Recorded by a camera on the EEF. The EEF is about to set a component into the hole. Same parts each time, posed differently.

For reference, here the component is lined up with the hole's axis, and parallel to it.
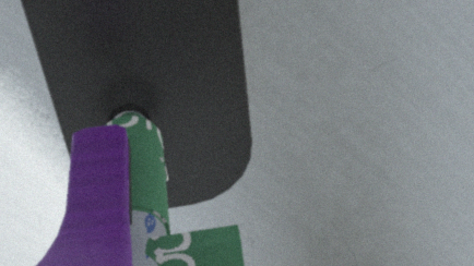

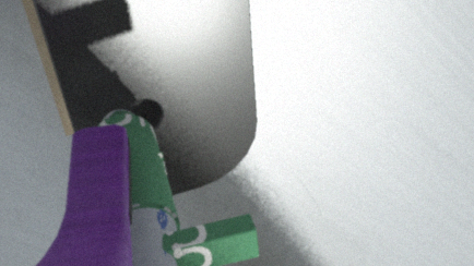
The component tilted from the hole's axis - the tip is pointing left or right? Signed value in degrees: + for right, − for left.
4

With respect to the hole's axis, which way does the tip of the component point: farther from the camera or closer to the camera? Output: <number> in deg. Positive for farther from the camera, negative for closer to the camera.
5

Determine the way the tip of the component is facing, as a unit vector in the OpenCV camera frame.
[-0.16, -0.63, 0.76]

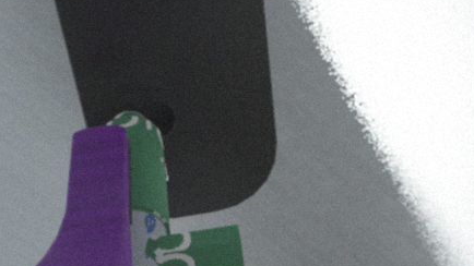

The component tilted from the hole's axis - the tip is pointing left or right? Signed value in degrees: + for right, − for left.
0

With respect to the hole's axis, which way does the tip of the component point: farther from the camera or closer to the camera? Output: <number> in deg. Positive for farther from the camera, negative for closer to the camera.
-8

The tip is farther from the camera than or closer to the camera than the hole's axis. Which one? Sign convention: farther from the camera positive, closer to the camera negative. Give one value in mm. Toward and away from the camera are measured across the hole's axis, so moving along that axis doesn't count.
0

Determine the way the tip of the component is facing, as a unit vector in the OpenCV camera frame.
[-0.04, -0.63, 0.77]

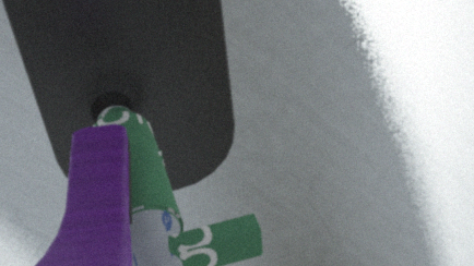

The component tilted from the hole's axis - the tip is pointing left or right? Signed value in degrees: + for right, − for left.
-5

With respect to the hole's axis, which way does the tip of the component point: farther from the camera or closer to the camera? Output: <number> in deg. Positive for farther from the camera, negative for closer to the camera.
-2

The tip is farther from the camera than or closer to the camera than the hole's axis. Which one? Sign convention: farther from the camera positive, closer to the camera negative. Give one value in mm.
1

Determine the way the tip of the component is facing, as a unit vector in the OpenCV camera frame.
[-0.20, -0.66, 0.73]

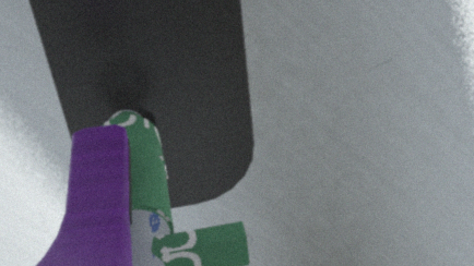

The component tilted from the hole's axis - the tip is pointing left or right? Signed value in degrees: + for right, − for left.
-1

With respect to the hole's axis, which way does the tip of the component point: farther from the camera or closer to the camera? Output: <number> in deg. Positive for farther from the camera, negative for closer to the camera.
0

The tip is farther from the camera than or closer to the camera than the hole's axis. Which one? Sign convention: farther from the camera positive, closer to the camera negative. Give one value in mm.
-3

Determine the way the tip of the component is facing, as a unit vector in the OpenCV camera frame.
[-0.08, -0.64, 0.77]

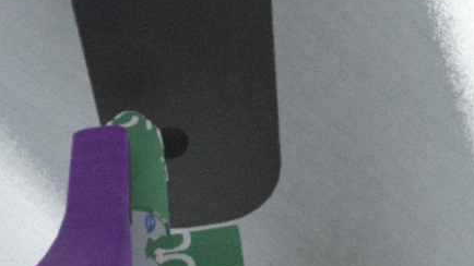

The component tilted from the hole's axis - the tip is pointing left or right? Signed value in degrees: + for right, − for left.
0

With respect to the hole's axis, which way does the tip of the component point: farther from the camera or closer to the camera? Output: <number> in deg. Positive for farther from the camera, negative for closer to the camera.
-3

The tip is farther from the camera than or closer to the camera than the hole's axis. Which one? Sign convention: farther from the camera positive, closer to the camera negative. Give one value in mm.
-8

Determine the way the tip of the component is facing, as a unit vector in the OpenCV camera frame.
[-0.04, -0.63, 0.77]
